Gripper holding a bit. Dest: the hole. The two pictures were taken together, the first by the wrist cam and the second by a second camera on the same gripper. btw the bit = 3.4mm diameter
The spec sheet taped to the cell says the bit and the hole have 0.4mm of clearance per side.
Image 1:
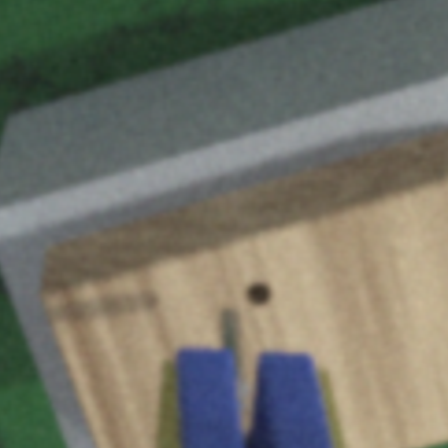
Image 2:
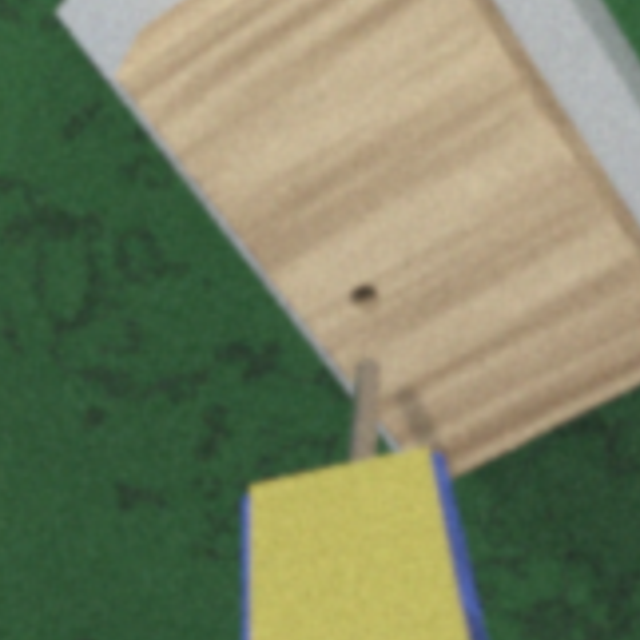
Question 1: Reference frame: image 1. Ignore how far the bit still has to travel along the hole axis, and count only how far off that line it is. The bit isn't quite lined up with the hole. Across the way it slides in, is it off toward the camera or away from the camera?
toward

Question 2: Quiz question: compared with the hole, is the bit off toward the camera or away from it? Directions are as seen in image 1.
Toward it

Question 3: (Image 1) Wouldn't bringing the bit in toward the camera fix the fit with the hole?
No

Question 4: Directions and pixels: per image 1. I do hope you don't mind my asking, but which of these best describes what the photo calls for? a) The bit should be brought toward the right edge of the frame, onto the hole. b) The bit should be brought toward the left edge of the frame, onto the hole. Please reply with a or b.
a

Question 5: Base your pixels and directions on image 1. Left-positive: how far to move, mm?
-5.0 mm

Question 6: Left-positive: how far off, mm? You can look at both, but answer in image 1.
5.0 mm
